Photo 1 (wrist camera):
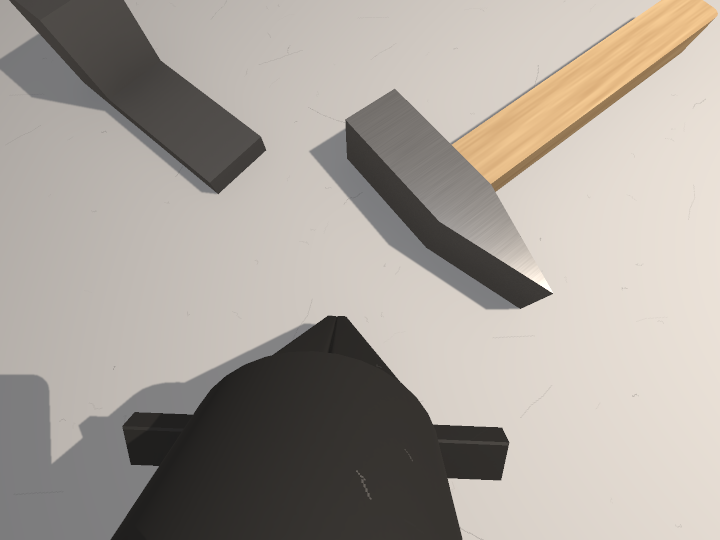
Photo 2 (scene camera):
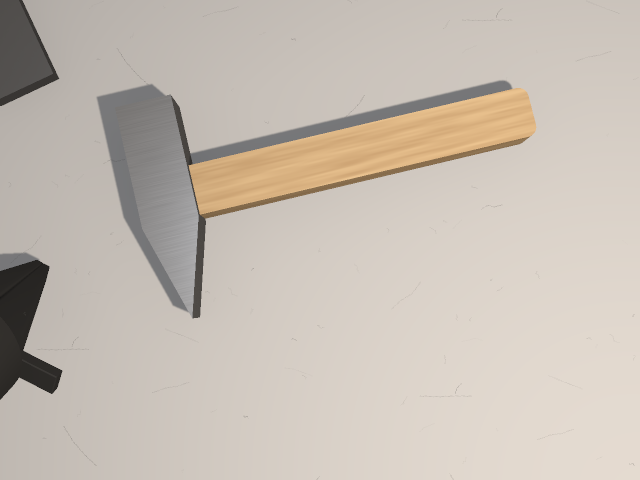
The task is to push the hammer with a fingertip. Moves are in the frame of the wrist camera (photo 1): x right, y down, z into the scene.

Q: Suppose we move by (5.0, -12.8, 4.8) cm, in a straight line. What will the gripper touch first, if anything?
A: The hammer

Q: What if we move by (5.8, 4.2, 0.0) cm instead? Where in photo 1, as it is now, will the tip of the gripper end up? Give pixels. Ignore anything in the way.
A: (469, 421)

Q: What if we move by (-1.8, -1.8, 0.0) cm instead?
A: (295, 284)
